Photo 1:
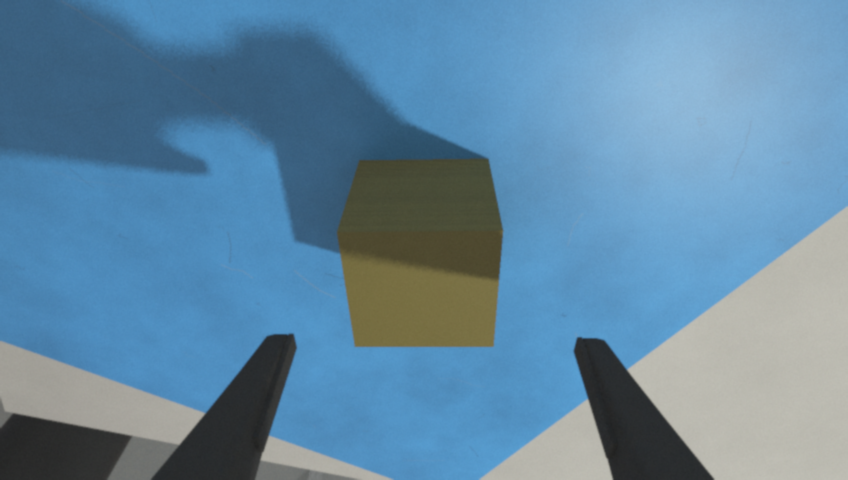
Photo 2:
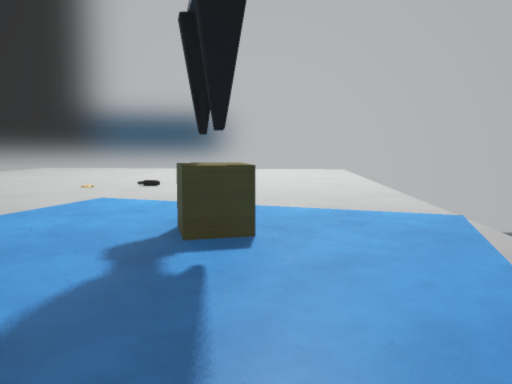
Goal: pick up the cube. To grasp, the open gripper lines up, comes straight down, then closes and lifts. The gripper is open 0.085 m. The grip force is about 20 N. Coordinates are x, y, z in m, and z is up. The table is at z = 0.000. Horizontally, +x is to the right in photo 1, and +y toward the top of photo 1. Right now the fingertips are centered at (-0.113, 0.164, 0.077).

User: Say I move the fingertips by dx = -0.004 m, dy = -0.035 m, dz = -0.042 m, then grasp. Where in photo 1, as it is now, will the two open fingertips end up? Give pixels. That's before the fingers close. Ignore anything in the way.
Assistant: (323, 324) and (526, 326)

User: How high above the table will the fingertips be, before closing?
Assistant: 0.035 m

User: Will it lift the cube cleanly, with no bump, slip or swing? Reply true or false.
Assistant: false
